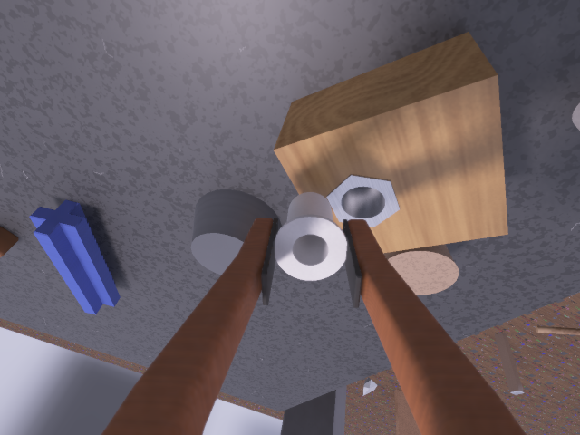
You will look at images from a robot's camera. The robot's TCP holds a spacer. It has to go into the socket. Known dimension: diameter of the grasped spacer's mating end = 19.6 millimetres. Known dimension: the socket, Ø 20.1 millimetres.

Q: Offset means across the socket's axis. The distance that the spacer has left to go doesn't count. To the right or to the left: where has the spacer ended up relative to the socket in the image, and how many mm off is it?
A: To the left, 24 mm

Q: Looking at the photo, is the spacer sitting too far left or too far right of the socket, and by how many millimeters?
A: Too far left, 24 mm

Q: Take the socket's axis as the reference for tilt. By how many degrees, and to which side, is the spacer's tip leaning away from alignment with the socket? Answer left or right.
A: 7 degrees, left

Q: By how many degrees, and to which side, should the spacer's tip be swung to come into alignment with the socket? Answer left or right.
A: 7 degrees, right

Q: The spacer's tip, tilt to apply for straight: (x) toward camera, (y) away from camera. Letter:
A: x

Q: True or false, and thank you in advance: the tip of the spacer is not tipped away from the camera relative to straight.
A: False
